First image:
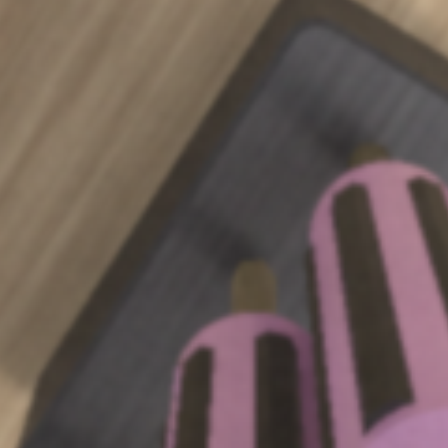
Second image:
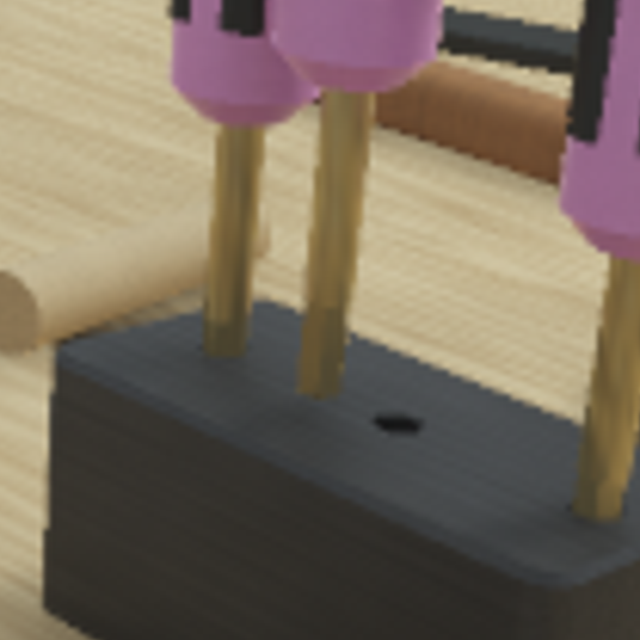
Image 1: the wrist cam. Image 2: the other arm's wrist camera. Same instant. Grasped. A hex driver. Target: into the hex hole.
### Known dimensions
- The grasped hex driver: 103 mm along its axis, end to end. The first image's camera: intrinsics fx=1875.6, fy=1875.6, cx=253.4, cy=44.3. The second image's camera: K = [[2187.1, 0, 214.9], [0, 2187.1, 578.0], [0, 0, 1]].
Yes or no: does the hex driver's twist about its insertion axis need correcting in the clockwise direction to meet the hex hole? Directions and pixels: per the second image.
Yes

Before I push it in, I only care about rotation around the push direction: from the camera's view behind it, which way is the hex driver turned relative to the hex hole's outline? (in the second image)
Counterclockwise

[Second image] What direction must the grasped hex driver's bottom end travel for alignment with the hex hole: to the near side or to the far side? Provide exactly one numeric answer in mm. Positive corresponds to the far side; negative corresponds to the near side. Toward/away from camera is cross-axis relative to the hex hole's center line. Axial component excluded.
-1.0

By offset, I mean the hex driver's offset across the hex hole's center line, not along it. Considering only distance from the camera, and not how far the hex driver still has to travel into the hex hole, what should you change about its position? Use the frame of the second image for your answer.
Move it closer to the camera
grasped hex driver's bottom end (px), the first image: (254, 278)
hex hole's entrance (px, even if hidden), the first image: (255, 339)
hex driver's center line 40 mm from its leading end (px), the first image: (253, 407)
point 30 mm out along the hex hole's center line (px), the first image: (255, 439)
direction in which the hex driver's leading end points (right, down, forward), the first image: [0.00, -0.19, 0.98]
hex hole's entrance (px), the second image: (397, 424)
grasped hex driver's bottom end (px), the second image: (318, 391)
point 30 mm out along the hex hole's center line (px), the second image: (431, 134)
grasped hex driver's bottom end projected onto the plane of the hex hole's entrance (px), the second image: (316, 411)
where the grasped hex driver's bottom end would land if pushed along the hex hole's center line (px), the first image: (254, 272)
